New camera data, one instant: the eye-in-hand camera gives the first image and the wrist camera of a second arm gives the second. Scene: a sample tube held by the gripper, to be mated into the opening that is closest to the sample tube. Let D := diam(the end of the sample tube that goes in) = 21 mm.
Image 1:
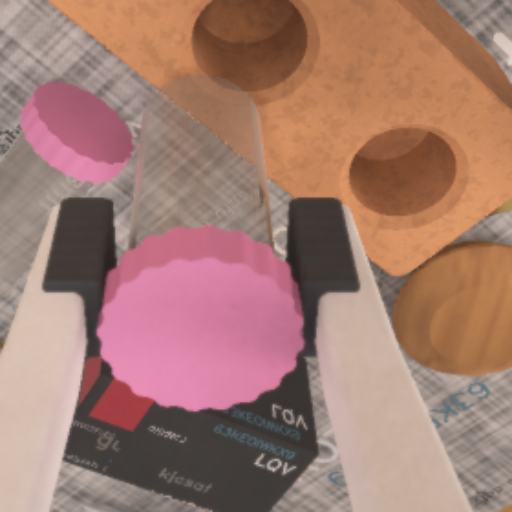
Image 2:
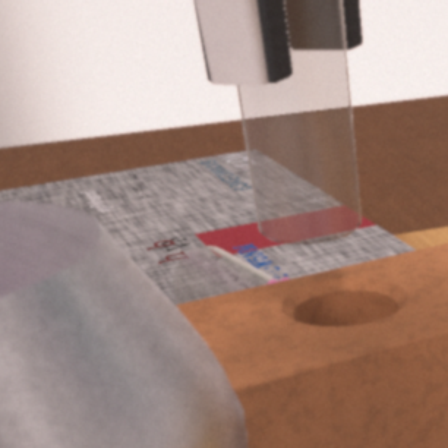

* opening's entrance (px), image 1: [249, 46]
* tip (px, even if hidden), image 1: [201, 124]
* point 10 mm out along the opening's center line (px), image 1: [252, 71]
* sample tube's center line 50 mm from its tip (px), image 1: [201, 328]
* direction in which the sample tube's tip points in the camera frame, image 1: [0.00, -0.47, 0.88]
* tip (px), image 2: [311, 229]
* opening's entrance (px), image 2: [345, 300]
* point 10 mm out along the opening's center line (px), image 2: [339, 251]
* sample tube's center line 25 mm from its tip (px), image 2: [294, 96]
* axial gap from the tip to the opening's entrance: 11 mm
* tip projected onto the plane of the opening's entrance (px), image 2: [317, 281]
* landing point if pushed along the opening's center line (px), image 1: [201, 93]
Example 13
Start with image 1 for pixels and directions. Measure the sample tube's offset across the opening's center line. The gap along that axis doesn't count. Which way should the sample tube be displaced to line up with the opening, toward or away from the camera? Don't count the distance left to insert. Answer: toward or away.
toward
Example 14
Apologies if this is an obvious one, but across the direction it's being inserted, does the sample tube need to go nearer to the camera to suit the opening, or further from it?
nearer
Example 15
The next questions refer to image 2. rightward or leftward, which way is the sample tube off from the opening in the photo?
leftward
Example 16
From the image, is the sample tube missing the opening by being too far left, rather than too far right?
Yes
